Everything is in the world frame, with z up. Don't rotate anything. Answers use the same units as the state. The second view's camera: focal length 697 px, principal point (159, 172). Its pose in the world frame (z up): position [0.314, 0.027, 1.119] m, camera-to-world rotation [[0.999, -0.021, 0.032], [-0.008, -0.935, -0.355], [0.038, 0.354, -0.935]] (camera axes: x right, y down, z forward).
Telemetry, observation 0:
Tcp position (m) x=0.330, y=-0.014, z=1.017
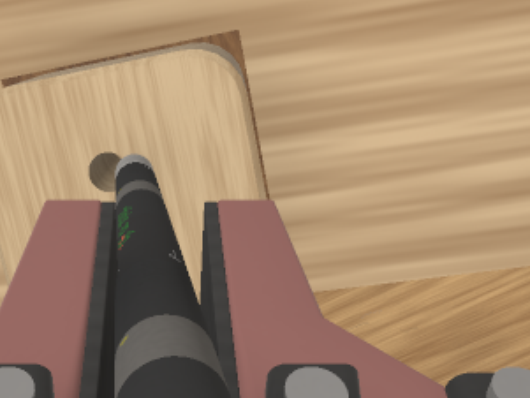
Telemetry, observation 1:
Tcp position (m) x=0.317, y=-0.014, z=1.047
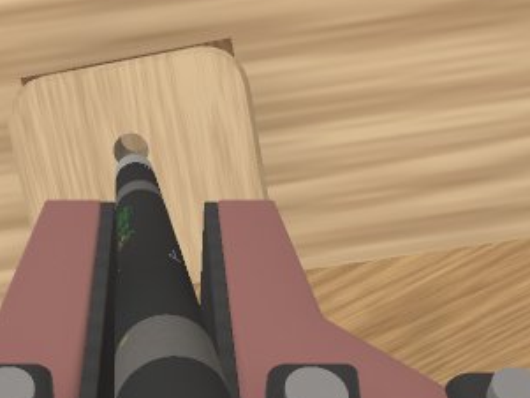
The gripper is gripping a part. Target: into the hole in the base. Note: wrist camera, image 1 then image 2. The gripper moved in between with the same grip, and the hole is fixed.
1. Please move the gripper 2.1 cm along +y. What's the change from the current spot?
x=0.000, y=0.021, z=0.000
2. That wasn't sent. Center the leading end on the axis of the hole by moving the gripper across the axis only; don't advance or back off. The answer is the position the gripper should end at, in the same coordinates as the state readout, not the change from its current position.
x=0.315, y=-0.013, z=1.047
